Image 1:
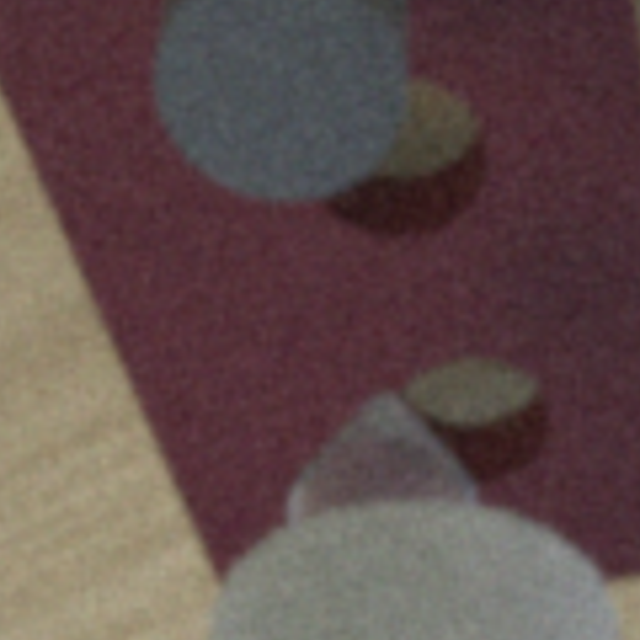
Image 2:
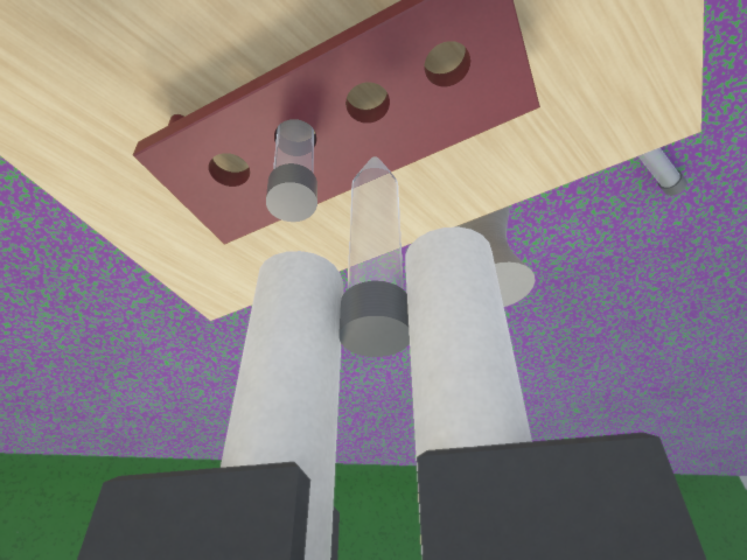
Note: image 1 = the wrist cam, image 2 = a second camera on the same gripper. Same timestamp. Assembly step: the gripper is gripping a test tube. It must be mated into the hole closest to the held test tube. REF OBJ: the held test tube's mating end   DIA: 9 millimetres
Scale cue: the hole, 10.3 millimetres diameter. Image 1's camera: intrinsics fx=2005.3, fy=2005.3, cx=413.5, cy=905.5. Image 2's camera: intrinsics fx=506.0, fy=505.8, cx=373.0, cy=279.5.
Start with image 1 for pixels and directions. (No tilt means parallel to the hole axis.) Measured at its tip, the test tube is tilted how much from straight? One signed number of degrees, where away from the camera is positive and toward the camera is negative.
+4.0°
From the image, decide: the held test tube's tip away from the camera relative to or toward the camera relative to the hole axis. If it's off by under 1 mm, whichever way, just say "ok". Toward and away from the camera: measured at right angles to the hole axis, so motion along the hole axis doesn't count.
ok
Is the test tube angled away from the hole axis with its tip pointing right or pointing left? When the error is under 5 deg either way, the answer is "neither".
neither
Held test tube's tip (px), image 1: (385, 413)
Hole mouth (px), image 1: (397, 161)
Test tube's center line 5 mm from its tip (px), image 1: (384, 473)
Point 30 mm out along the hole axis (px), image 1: (392, 519)
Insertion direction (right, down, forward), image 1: [0.00, -0.80, 0.60]
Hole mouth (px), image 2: (367, 103)
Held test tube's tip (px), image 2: (374, 161)
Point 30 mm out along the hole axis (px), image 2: (377, 183)
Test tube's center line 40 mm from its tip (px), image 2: (375, 320)
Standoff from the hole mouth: 22.1 mm
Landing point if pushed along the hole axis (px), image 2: (368, 105)
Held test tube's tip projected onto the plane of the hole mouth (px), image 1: (390, 161)
